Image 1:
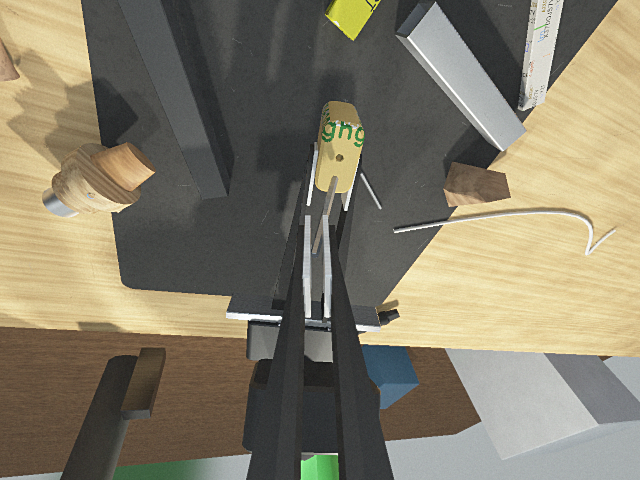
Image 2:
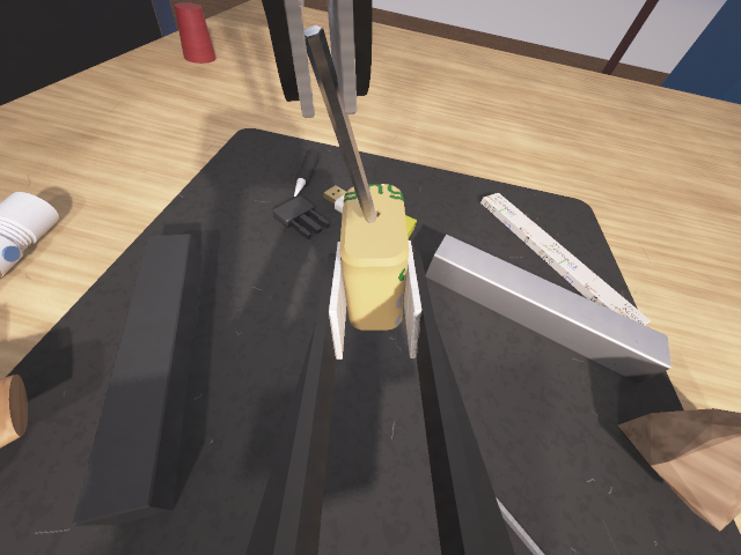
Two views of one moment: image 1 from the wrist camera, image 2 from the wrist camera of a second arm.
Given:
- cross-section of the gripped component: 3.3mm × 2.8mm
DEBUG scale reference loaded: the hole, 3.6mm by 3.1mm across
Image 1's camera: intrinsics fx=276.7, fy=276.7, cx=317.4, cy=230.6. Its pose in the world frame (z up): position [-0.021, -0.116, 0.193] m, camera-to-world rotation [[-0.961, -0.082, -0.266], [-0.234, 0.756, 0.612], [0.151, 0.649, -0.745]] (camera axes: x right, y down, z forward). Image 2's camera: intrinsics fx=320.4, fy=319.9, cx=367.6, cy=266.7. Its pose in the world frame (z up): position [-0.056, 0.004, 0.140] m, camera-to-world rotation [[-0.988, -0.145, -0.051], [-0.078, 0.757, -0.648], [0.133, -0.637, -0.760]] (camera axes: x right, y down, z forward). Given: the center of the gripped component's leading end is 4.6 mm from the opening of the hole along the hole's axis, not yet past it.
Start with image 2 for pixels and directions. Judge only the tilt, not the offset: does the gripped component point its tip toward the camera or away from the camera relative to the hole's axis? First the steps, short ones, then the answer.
If it were straight, the gripped component would be seen about 49° from end-on
It's seen about 38° from end-on
Its back end leans 49 - 38 = 11° toward the camera, so its tip points away from the camera
Final answer: away
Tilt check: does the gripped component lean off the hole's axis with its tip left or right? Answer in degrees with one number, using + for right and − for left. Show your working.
Tip at (371, 218)
30 mm back along its center line: (339, 117)
If it were straight, that would be at (368, 95)
The difference has a component of 28.6 px left
At about 5.52 px/mm, that's 28.6 / 5.52 = 5.2 mm
Its back end leans asin(5.2 / 30) = 10° that way, so its tip points right
Final answer: +10
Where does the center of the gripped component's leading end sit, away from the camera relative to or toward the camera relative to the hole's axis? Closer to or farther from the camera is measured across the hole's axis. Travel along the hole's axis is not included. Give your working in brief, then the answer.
Image 2: tip at (371, 218), hole at (373, 213)
Image 1: tip at (334, 178), hole at (339, 157)
Let g be the gap along the axis, d the offset away from image 2's camera, and s the offset to the right in image 2
s ≈ -0.7 mm
In image 2 it looks -1.4 mm out along the axis: 0.77 g + 0.64 d = -1.4
In image 1 it looks 8.4 mm out along the axis: 0.41 g - 0.86 d + 0.29 s = 8.4
Solving: g = 4.7 mm, d = -7.8 mm
Final answer: toward
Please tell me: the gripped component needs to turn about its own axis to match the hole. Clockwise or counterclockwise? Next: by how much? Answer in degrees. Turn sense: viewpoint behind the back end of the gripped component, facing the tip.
Unclear from this view: probably between 25° clockwise and 8° counterclockwise. A closer look or another angle would help.
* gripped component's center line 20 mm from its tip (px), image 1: (326, 208)
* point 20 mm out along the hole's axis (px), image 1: (342, 179)
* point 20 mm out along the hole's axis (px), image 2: (372, 147)
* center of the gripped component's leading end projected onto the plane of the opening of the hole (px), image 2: (371, 232)
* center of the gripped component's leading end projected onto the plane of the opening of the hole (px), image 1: (334, 173)
